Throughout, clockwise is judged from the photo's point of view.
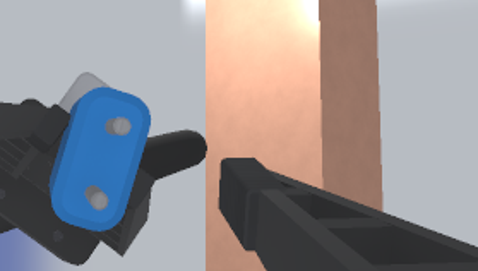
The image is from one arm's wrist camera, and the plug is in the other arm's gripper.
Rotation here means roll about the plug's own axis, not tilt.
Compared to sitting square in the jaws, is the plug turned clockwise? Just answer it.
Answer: no
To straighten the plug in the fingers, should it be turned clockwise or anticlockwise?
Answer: clockwise
